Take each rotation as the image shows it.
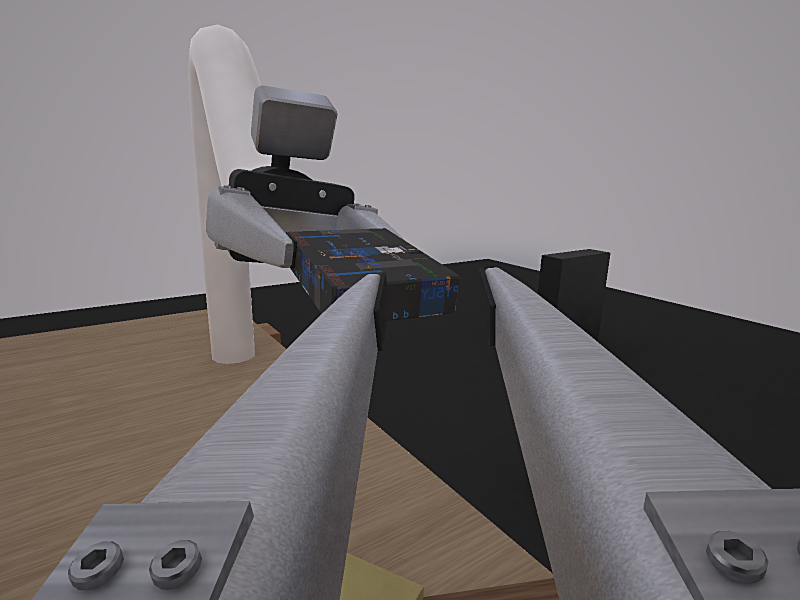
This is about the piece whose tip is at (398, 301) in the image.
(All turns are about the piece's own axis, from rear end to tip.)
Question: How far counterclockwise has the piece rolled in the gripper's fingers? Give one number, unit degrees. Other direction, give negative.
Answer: 8
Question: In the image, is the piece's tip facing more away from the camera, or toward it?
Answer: Toward
